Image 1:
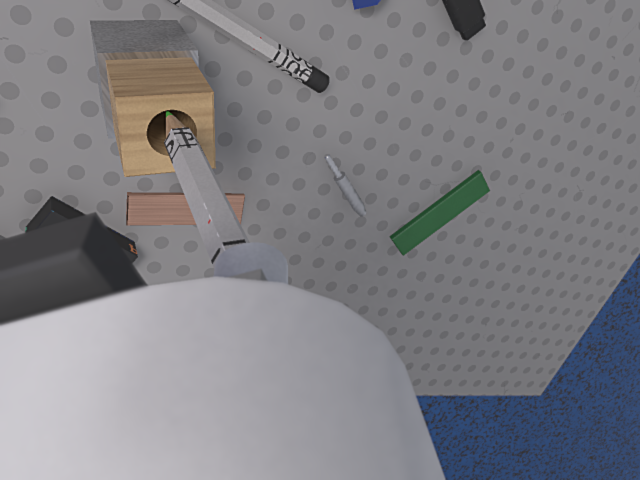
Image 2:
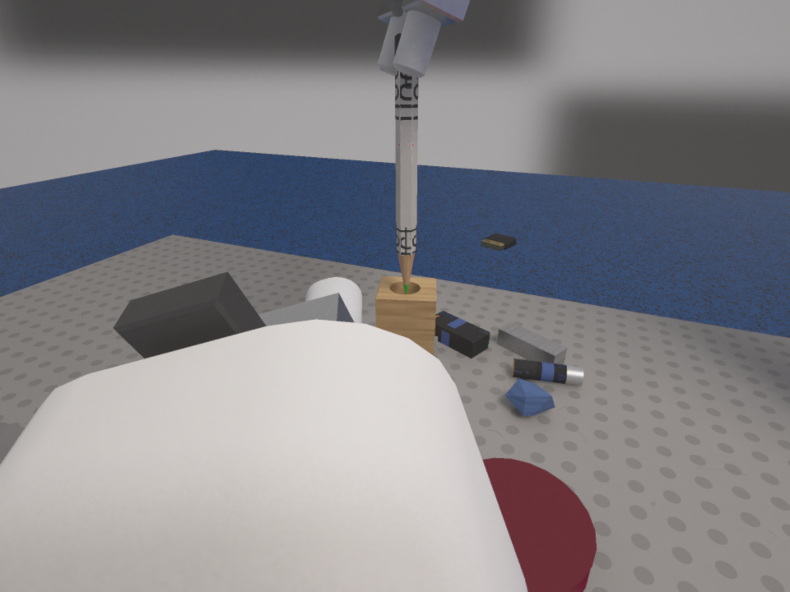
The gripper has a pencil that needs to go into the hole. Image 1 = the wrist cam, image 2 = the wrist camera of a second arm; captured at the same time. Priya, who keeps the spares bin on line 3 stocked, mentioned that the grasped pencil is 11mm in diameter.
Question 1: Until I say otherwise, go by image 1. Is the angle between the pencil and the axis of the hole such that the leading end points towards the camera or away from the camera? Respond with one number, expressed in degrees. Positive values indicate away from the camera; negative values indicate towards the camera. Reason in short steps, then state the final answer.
If it were straight, the pencil would be seen about 22° from end-on
It's seen about 23° from end-on
Its rear end leans 23 - 22 = 1° away from the camera, so its leading end points towards the camera
=> -1
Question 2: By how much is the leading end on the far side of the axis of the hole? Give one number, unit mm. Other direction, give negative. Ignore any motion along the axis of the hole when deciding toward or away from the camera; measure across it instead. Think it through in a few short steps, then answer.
Image 1: leading end at (167, 112), hole at (172, 133)
Image 2: leading end at (406, 293), hole at (405, 287)
Let g be the gap along the axis, d the offset away from image 1's camera, and s the offset to the right in image 1
s ≈ 1.4 mm
In image 1 it looks -7.3 mm out along the axis: 0.41 g + 0.91 d - 0.01 s = -7.3
In image 2 it looks -3.3 mm out along the axis: 0.9 g + 0.41 d - 0.11 s = -3.3
Solving: g = 0.2 mm, d = -8.1 mm
=> -8.1
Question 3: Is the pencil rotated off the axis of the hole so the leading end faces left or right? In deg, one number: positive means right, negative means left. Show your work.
Leading end at (167, 112)
50 mm back along its center line: (196, 176)
If it were straight, that would be at (194, 174)
The difference has a component of 1.5 px right
At about 3.43 px/mm, that's 1.5 / 3.43 = 0.4 mm
Its rear end leans asin(0.4 / 50) = 0° that way
=> 0
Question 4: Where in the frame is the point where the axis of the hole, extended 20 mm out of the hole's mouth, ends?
(181, 156)
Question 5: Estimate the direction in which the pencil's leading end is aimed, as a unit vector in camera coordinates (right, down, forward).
[-0.37, -0.54, 0.76]
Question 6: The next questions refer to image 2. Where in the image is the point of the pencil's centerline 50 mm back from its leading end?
(406, 207)
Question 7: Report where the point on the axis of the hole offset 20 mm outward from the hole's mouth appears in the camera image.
(405, 255)
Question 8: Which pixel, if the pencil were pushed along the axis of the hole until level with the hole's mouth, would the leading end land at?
(406, 293)
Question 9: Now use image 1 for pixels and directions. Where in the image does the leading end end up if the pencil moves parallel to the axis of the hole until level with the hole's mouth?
(167, 112)
